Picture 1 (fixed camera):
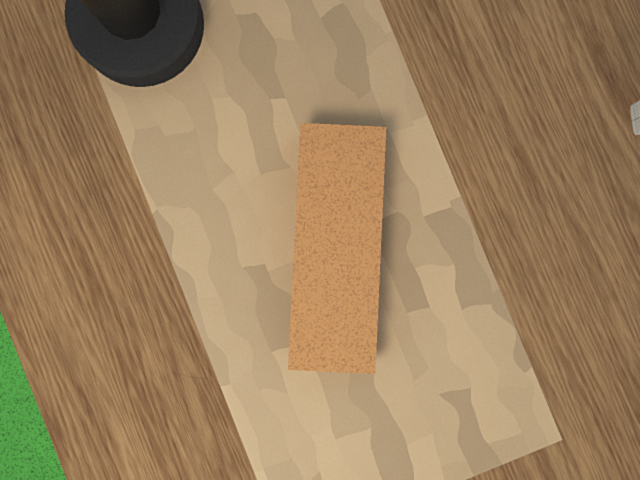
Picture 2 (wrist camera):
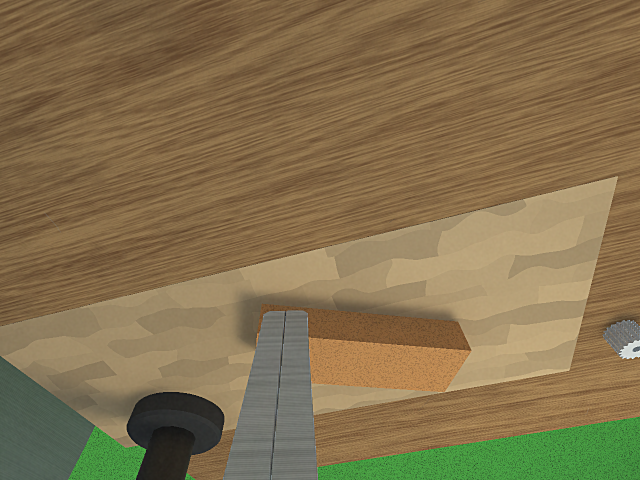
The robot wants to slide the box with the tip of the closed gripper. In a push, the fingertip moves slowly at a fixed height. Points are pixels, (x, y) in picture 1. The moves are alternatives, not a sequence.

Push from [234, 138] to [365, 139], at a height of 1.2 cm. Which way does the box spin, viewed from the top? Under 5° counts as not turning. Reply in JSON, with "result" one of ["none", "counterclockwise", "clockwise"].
{"result": "clockwise"}

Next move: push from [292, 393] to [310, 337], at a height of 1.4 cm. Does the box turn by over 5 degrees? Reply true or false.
false

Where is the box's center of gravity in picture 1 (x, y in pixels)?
[336, 247]

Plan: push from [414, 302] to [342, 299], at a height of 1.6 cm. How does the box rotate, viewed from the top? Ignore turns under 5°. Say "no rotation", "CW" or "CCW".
CW

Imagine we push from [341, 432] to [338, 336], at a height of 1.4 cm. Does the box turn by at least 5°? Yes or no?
No

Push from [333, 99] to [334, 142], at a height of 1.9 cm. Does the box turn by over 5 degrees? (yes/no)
no
